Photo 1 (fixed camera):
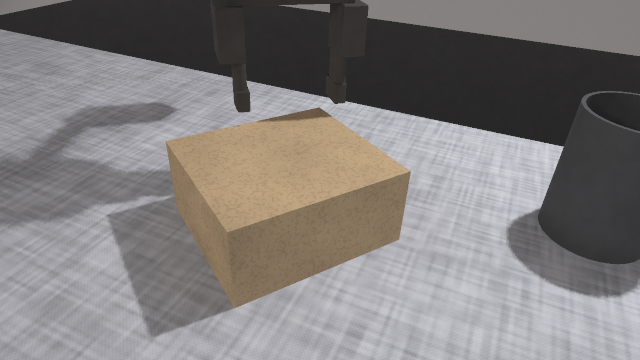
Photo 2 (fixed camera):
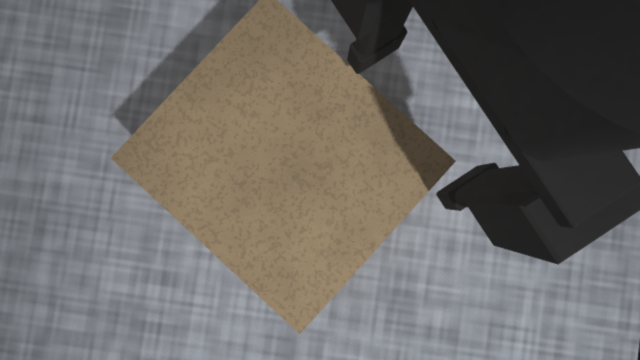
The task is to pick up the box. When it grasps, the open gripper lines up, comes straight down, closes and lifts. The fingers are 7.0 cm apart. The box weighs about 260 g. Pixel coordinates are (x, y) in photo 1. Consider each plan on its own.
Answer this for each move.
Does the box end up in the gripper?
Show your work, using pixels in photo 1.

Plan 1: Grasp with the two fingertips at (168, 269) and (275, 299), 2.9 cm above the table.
Way in: clear.
The fingers overlap it by 3.3 cm from their tips.
They only catch its edge, so the first finger pushes it aside.
Answer: No

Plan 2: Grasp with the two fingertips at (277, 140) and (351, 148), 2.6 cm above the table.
Way in: clear.
The fingers overlap it by 3.6 cm from their tips.
They meet a corner or a slope.
That's too steep for friction to hold.
Answer: No
